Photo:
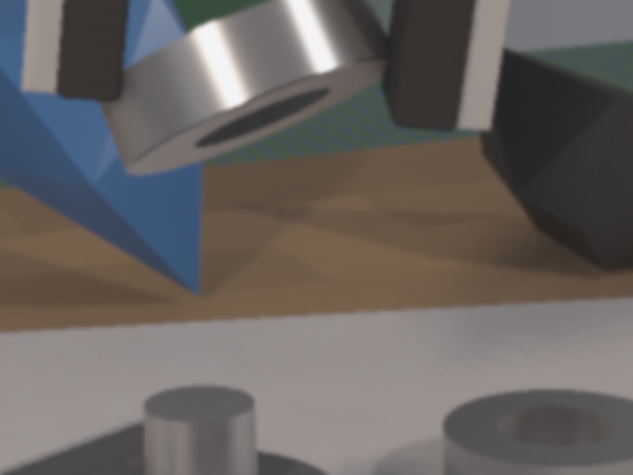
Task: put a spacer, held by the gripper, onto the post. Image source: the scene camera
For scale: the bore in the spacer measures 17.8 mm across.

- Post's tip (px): (199, 403)
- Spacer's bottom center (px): (262, 118)
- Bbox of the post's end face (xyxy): [143, 385, 255, 422]
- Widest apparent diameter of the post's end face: 112 px
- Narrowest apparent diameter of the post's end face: 37 px
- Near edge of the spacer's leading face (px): (245, 102)
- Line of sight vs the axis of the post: 71 deg
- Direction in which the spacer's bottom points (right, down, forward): [0.38, 0.92, -0.14]
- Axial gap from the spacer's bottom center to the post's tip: 37.0 mm
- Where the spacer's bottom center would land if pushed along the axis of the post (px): (271, 411)
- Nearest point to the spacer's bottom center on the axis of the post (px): (187, 114)
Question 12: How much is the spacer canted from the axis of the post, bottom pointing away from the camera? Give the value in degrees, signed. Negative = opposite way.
-20
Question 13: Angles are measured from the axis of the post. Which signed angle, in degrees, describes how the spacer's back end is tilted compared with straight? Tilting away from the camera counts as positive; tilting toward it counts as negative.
+20°
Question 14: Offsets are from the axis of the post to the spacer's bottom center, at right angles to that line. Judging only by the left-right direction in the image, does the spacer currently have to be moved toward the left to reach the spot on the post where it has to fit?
Yes
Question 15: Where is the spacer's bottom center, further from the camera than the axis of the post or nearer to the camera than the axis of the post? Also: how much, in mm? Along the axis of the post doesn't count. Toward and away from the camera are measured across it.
Nearer, 3.7 mm
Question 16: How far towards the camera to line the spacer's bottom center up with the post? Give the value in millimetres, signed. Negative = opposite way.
-3.7
